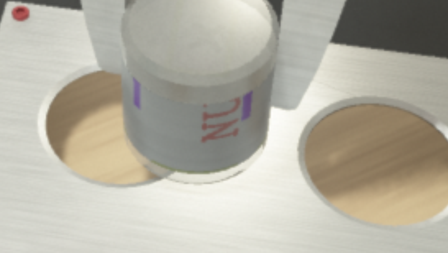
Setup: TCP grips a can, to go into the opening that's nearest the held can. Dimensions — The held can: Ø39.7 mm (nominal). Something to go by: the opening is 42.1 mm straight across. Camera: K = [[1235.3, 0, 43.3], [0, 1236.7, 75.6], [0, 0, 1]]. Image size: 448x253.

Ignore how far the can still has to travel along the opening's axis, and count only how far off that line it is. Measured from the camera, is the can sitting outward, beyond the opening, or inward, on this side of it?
Inward

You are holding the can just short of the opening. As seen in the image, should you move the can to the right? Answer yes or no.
No

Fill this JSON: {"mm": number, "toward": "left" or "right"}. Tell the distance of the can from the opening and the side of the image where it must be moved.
{"mm": 21.1, "toward": "left"}

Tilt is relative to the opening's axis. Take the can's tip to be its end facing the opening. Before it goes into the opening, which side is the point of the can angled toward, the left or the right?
It's angled toward the right.

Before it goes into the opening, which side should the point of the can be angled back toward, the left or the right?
It should be angled back toward the left.

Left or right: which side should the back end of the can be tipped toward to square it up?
Right
